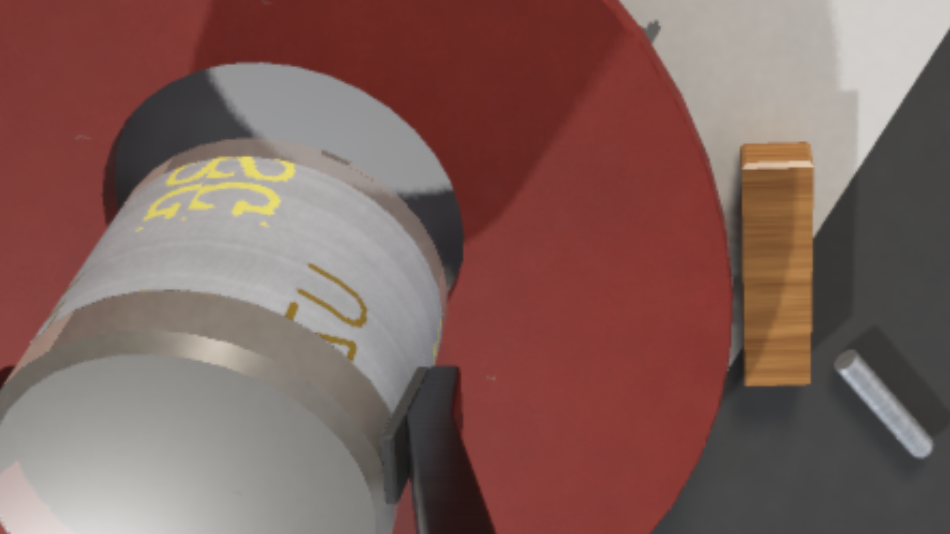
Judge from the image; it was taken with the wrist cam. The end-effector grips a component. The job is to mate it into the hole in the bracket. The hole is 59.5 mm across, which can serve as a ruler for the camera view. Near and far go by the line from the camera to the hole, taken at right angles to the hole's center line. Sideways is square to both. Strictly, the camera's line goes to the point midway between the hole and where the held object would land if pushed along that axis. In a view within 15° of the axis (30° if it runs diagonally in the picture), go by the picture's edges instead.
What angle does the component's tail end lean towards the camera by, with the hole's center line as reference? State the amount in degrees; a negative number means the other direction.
0
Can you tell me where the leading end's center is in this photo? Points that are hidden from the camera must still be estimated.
(284, 279)
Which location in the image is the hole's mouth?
(285, 228)
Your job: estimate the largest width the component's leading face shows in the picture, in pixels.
313
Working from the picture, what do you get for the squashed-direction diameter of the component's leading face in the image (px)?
244
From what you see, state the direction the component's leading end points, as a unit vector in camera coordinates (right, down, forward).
[0.00, -0.57, 0.82]
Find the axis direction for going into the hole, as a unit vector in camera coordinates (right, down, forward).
[0.00, -0.57, 0.82]
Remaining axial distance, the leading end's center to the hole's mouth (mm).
14.8 mm
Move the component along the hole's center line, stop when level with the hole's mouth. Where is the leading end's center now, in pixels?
(305, 232)
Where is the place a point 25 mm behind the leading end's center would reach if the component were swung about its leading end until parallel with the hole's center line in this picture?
(244, 373)
